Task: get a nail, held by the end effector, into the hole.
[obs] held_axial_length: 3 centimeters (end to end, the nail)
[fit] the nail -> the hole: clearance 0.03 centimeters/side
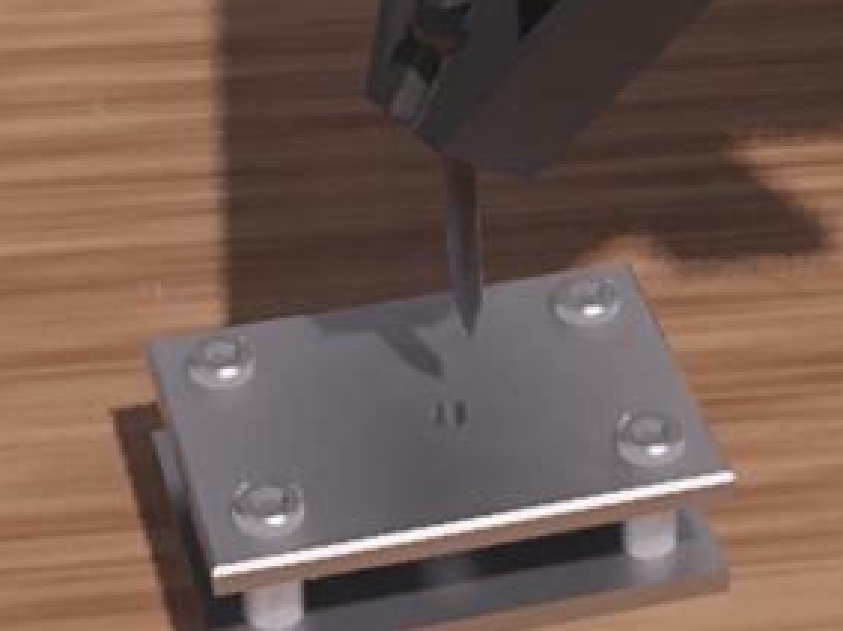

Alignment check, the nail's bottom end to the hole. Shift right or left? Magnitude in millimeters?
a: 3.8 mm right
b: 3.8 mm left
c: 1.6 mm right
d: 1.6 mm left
d
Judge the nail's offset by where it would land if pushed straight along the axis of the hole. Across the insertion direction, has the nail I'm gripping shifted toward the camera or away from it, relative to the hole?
It has shifted away from the camera.
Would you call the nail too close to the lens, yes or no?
No
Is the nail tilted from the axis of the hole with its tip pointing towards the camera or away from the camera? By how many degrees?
Towards, 4 deg
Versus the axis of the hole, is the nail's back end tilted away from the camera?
Yes
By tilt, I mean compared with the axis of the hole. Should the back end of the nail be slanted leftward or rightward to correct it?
It should be slanted rightward.
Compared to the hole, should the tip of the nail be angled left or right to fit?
Left.
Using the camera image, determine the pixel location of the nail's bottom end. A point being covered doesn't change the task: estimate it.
x=469, y=337
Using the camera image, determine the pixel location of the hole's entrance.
x=451, y=413
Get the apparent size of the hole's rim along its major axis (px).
39 px
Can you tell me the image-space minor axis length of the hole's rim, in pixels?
25 px
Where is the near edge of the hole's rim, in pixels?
x=451, y=425
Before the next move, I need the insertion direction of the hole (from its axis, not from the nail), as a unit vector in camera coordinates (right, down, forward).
[-0.04, 0.81, 0.58]
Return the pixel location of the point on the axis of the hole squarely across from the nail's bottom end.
x=450, y=344
